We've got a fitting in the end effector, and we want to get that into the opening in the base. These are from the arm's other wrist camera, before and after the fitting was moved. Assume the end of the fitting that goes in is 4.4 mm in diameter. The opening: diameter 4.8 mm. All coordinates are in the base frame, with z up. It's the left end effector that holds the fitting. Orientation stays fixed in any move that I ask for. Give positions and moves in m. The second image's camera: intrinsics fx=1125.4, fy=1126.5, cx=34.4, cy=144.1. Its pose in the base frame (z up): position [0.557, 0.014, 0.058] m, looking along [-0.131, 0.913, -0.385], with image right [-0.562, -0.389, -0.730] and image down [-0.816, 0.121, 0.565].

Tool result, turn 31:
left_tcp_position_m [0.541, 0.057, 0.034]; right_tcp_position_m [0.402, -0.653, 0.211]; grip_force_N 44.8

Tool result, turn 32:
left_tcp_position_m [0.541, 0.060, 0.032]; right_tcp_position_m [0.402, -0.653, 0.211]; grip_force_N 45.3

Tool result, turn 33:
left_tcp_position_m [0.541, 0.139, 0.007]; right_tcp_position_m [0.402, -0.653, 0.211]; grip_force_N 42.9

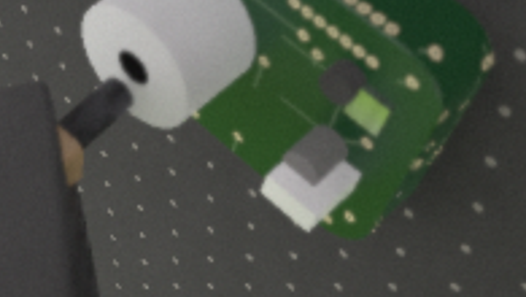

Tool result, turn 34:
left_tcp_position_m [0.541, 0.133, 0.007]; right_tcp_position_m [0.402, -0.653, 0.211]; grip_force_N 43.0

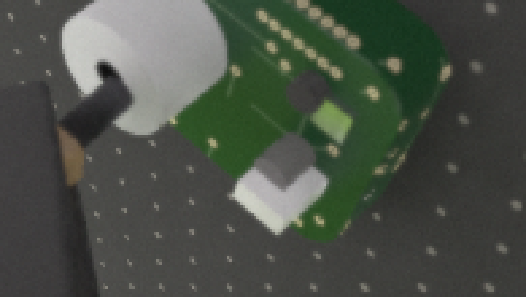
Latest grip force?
43.0 N

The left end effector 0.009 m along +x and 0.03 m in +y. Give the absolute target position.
[0.550, 0.163, 0.007]
